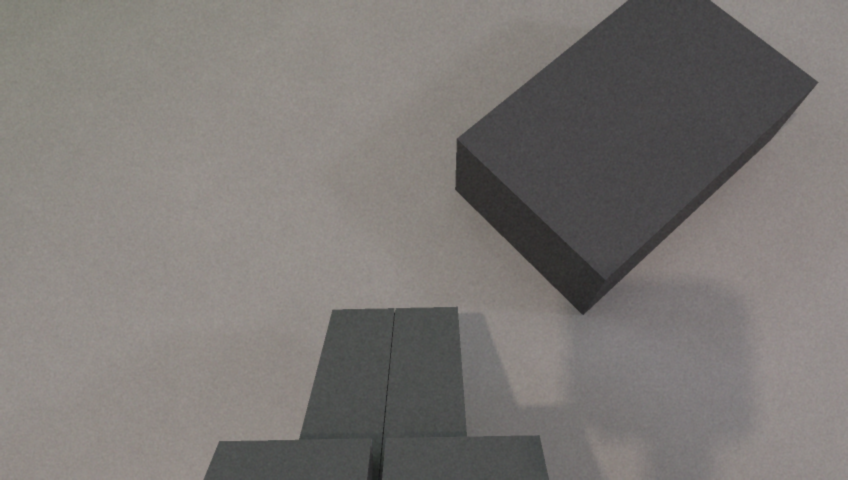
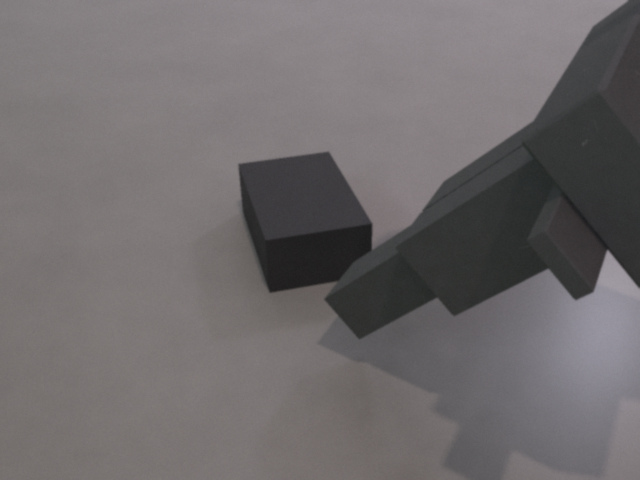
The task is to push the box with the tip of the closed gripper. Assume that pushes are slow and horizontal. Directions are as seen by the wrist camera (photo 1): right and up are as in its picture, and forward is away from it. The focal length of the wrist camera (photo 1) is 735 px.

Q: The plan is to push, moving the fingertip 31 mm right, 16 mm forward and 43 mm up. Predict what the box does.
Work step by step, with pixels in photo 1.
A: The push goes from (397, 348) to (522, 168).
In photo 1, it goes mostly up.
The center of mass is at (625, 139). Projected to the push's height, it's at (633, 123).
The push's line passes left of the center of mass.
Pushing up, left of the center of mass, turns it clockwise.
Answer: It slides, and turns clockwise by about 10° (seen from above).
